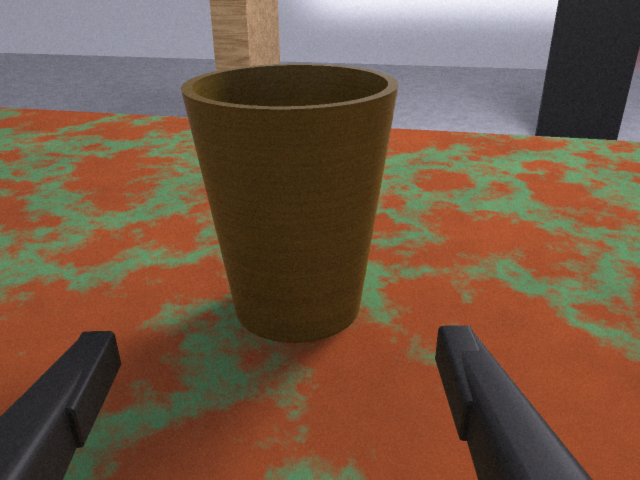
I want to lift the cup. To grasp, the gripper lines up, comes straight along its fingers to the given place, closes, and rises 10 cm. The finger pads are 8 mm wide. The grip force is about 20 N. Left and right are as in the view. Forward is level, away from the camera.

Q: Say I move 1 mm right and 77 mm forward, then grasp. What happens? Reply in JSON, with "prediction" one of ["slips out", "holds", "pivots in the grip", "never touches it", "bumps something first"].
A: {"prediction": "holds"}

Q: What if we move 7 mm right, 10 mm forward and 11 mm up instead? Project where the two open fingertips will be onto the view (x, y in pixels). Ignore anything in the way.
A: [151, 288] and [461, 283]

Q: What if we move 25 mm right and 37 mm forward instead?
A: [236, 271] and [492, 268]
